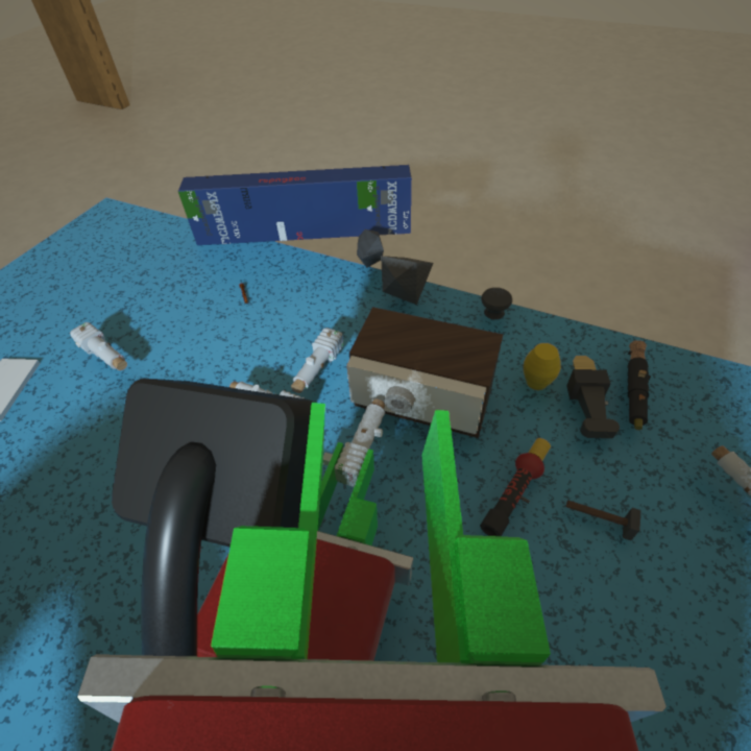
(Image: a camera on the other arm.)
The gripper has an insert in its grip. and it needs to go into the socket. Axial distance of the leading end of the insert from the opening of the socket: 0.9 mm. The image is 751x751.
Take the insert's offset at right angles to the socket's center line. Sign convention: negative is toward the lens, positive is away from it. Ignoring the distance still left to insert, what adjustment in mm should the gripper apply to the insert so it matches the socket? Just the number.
-5.0
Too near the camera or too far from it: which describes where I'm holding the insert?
Too far from it.
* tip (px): (379, 403)
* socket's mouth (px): (397, 404)
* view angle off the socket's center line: 55 deg
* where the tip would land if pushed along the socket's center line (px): (379, 402)
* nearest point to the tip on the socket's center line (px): (397, 405)
